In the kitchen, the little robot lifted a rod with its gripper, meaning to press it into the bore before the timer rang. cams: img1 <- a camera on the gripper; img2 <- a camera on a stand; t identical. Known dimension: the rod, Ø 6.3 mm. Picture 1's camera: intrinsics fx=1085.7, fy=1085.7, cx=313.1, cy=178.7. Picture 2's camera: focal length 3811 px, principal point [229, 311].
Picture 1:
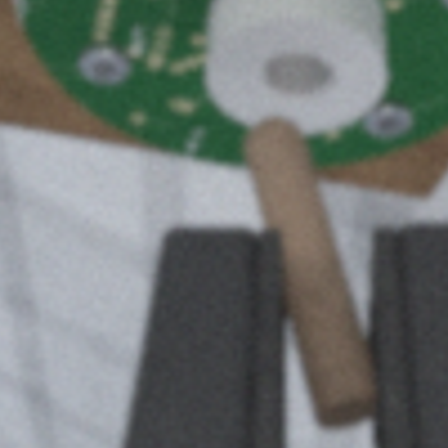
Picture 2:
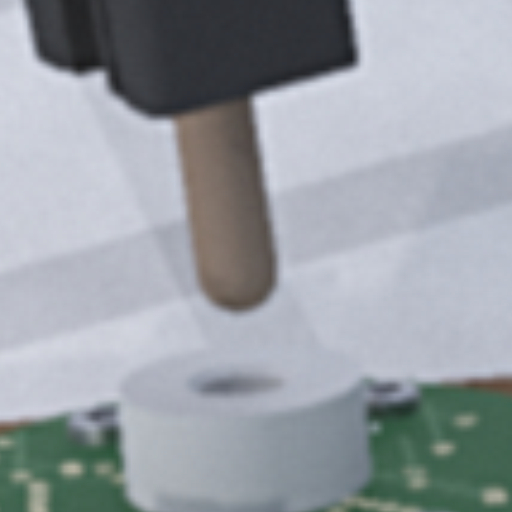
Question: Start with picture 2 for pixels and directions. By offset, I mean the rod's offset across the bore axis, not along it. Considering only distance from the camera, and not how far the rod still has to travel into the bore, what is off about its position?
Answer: It is too close to the camera

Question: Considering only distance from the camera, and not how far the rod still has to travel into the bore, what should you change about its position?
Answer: Move it farther from the camera

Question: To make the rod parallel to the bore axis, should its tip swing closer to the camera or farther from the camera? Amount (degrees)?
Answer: farther, 13°

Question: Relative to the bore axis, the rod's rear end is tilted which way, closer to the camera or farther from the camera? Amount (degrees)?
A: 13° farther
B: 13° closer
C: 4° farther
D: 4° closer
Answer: A

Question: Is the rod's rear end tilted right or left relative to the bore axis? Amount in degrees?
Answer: left, 4°

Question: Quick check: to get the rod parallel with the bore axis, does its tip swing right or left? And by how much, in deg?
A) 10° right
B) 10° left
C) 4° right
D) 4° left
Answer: D

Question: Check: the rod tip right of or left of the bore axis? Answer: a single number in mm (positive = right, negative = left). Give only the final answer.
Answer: 0.7
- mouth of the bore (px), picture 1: [296, 79]
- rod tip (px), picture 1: [268, 123]
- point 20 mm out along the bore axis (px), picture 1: [297, 241]
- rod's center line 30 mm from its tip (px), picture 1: [344, 391]
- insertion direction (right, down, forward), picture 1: [-0.01, -0.82, 0.57]
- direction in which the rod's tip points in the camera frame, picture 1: [-0.24, -0.80, 0.55]
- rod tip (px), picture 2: [243, 312]
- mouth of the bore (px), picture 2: [240, 379]
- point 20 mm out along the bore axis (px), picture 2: [219, 126]
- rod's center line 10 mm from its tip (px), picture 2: [223, 181]
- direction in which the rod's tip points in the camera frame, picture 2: [0.15, 0.99, 0.05]
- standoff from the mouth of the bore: 6.1 mm
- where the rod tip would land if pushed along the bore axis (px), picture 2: [250, 389]
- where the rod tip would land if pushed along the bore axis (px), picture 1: [269, 77]

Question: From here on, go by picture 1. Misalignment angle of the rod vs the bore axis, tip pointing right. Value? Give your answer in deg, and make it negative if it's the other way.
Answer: -13

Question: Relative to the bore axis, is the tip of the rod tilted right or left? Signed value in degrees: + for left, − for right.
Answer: 13

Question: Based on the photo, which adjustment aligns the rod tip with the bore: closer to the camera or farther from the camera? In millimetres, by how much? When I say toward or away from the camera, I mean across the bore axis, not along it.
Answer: farther, 0.3 mm
